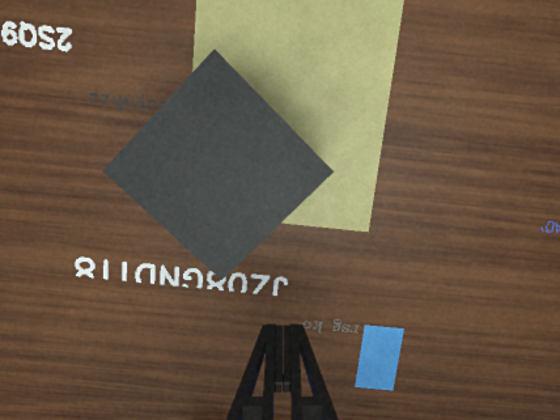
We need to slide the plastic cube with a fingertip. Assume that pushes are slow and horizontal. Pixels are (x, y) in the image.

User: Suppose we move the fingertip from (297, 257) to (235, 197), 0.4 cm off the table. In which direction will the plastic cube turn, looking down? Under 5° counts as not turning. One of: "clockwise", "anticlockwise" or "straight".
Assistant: clockwise
